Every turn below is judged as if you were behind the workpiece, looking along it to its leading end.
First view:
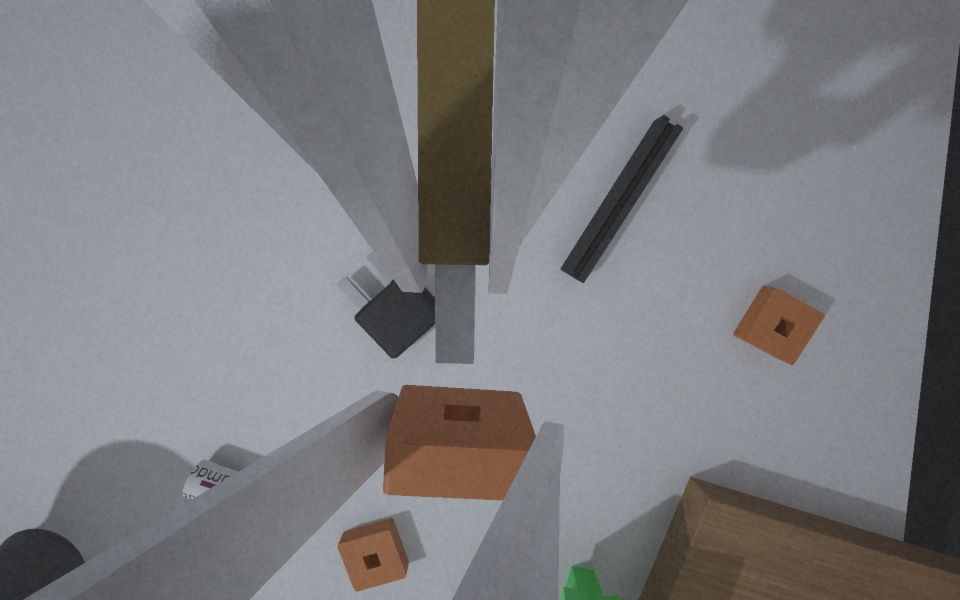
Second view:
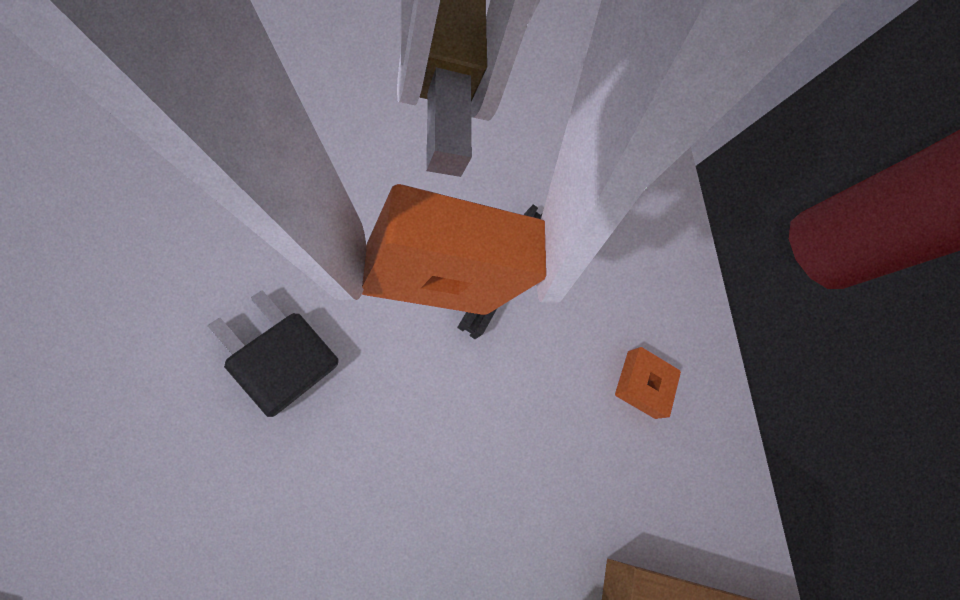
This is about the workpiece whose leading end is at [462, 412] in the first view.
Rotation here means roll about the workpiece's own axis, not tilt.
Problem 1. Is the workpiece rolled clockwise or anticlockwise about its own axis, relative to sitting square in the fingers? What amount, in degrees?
Clockwise, 22°
